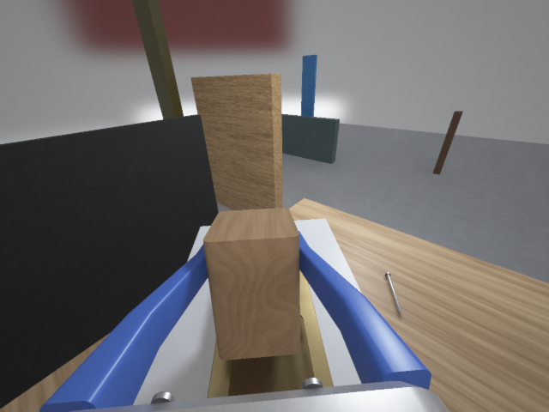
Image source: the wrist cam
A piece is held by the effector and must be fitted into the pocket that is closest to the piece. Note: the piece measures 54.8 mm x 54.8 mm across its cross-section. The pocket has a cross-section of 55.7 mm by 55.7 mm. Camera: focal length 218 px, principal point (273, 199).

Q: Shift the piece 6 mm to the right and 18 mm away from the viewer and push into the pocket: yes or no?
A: No. That move goes the wrong way. Tilt the piece's upper end 14° toward the viewer, pivoting on its tip. Shift the piece 6 mm to the right and 18 mm toward the viewer. Then push it straight in.
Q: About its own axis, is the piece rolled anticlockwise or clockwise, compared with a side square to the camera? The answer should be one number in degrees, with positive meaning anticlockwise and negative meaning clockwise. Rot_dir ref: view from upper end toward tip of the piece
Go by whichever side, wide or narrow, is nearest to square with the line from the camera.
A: -3
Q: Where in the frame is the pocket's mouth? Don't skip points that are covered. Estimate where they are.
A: (270, 352)
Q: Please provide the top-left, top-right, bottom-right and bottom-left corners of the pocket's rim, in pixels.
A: (235, 318), (302, 312), (318, 398), (226, 407)
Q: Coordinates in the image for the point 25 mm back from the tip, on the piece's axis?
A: (258, 295)
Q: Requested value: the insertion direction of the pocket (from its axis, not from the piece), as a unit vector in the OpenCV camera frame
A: [0.03, 0.87, 0.49]
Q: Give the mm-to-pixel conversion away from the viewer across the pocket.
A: 1.5
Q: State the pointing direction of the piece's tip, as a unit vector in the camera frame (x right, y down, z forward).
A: [0.04, 0.96, 0.26]
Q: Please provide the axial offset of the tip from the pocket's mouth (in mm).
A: 7
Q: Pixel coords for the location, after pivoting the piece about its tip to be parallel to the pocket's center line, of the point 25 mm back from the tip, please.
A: (258, 302)
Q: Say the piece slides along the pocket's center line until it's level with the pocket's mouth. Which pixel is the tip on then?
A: (260, 328)
